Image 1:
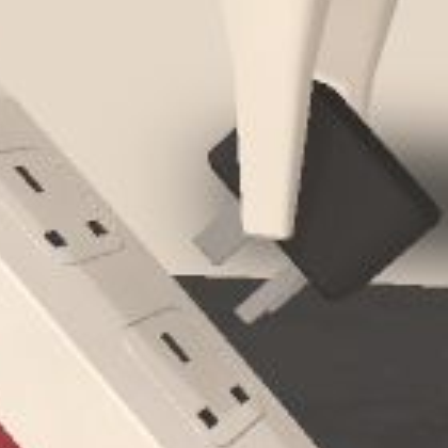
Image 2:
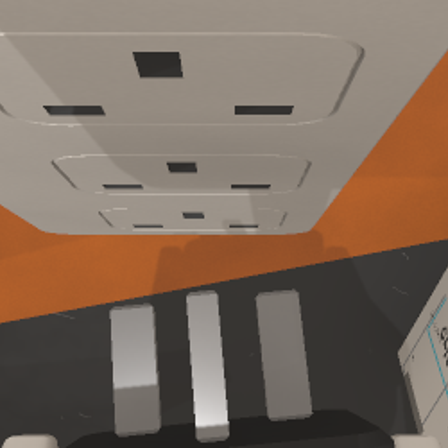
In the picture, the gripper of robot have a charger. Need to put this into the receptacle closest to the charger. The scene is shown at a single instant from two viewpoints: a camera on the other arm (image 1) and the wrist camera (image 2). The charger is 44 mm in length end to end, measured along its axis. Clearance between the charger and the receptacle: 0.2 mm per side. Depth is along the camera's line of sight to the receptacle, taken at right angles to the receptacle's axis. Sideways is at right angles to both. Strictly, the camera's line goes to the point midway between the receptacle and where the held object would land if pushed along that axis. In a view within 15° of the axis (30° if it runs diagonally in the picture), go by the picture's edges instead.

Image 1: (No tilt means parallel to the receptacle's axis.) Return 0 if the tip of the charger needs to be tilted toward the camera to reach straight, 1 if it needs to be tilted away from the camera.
1

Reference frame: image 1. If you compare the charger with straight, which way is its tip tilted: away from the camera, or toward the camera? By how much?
Toward the camera, 5.2 degrees

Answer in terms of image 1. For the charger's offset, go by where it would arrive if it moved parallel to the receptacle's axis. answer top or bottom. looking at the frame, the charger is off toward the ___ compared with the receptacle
top
